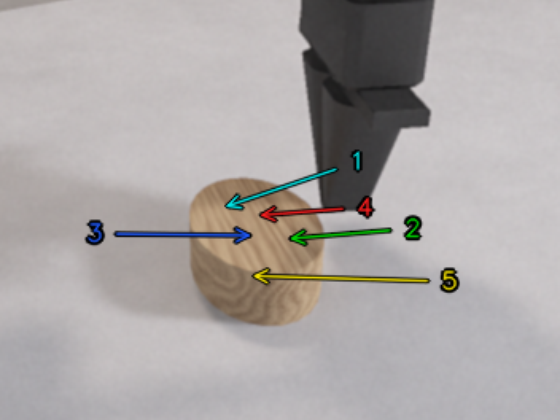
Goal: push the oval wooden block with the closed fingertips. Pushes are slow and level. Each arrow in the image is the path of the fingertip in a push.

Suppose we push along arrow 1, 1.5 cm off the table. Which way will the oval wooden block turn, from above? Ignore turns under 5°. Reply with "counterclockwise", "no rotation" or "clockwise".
counterclockwise
